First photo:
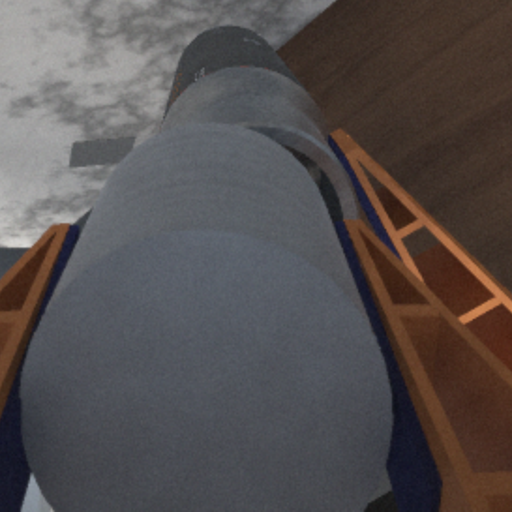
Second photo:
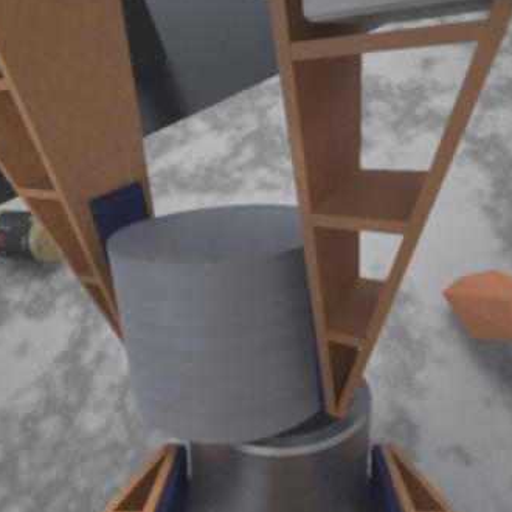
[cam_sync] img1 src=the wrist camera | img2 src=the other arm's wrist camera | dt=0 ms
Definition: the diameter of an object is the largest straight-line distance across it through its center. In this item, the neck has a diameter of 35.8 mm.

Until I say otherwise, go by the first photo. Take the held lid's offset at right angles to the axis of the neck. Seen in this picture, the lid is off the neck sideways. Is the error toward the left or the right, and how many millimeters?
Toward the left, 9 mm
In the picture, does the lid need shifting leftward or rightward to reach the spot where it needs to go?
It needs shifting rightward.
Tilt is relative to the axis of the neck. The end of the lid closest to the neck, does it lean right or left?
It leans right.
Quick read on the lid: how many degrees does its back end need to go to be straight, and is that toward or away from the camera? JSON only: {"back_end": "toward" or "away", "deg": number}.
{"back_end": "toward", "deg": 3}
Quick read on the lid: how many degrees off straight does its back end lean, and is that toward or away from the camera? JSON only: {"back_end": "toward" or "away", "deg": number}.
{"back_end": "away", "deg": 3}
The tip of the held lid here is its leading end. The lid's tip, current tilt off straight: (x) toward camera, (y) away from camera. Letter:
x
